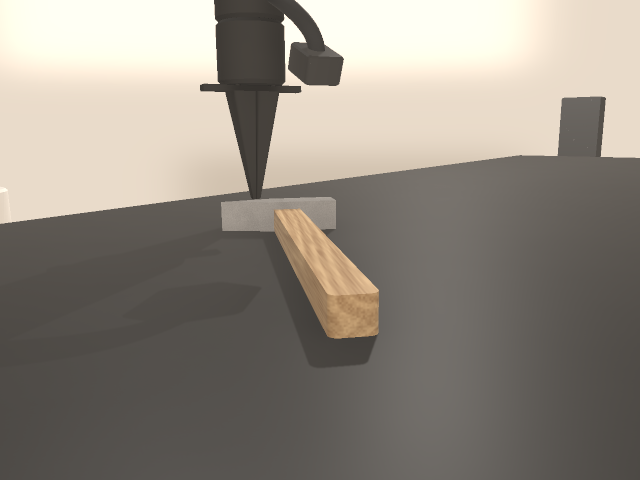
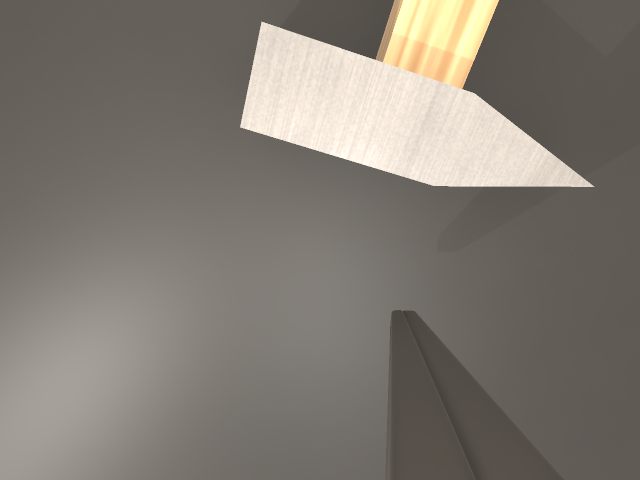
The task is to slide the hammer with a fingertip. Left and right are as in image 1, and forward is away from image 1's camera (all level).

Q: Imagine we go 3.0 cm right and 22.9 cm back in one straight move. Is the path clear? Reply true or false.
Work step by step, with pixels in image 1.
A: Path of the gripper's tip: [255, 198] to [262, 249]
Height above the table: 1.9 cm to 1.9 cm
After 4.6 cm, a finger hits the hammer at [253, 199].
Answer: false
